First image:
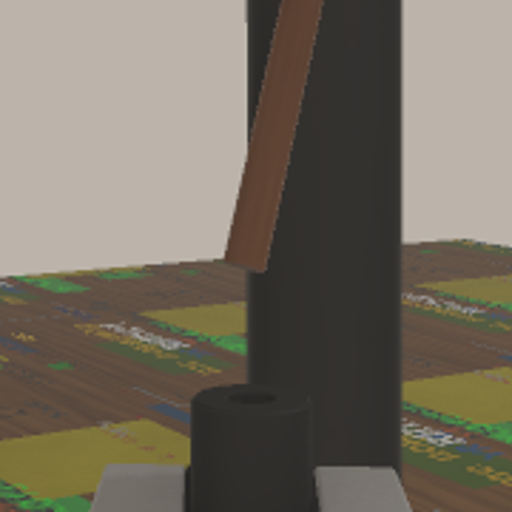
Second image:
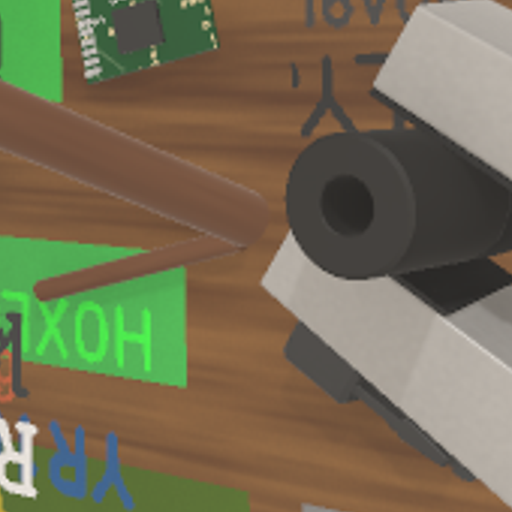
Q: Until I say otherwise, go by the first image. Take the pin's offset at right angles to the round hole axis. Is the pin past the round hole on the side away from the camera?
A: Yes
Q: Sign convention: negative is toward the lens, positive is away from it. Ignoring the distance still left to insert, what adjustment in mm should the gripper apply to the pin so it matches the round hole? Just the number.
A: -1
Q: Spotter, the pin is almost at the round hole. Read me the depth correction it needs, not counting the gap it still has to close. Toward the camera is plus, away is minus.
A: +1 mm
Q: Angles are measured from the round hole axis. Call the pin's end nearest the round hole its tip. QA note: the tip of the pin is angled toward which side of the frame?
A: Left
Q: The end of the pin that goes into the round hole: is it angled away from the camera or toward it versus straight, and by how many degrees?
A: Toward the camera, 15°
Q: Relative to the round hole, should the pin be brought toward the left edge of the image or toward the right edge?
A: It should be brought toward the right edge.
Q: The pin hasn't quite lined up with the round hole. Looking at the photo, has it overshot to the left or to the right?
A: It has overshot to the left.
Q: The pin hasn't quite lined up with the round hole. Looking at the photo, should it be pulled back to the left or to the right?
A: It should be pulled back to the right.
